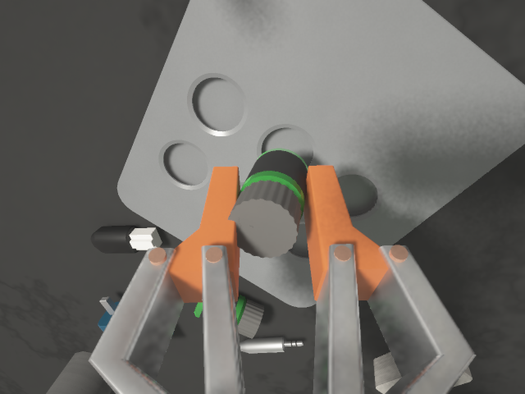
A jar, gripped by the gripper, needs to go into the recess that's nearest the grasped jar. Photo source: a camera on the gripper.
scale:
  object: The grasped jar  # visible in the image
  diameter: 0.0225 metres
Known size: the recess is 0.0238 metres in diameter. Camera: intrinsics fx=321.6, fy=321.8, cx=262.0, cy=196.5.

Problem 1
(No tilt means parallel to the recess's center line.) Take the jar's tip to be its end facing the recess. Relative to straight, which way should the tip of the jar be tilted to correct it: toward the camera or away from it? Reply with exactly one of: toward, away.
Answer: toward

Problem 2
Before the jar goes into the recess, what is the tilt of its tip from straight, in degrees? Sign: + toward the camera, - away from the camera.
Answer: -4°

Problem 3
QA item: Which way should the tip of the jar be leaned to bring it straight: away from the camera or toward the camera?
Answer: The tip should be leaned 4° toward the camera.
